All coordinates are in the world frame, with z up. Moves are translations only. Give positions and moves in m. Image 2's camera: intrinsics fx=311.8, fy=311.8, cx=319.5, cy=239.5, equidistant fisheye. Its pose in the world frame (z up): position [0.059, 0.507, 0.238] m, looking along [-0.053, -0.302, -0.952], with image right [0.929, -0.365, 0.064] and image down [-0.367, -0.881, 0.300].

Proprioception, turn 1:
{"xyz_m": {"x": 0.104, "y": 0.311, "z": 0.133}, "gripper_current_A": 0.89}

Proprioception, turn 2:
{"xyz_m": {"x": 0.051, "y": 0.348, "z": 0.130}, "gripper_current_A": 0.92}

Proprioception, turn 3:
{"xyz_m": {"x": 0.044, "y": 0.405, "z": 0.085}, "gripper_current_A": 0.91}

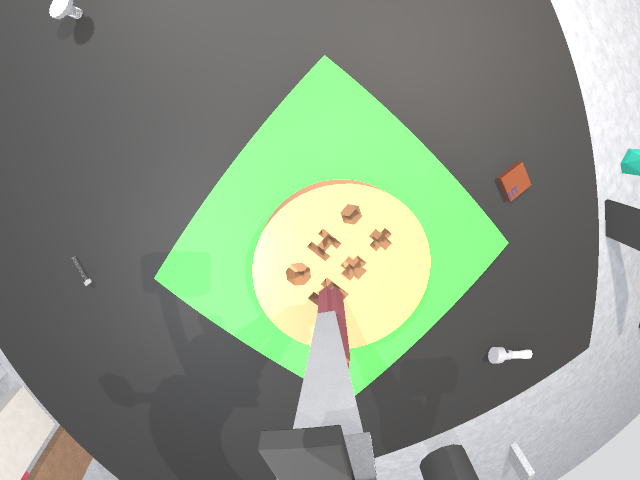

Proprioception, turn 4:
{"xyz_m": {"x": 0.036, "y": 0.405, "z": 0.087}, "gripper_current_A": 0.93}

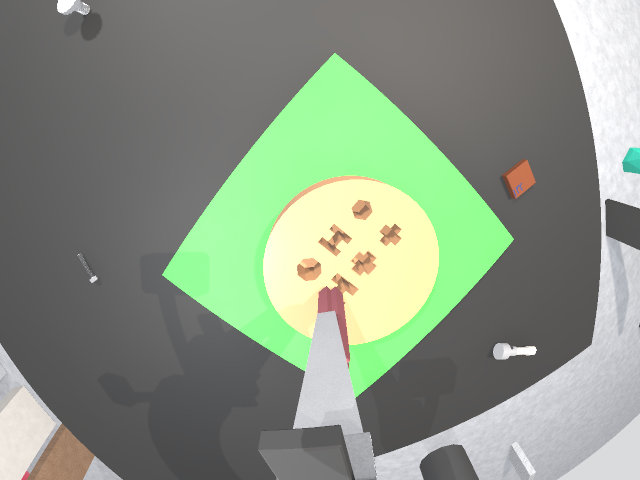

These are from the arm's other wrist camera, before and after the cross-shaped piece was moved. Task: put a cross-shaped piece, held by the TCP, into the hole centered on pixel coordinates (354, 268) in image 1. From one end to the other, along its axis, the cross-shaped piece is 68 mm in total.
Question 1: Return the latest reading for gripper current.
0.93 A
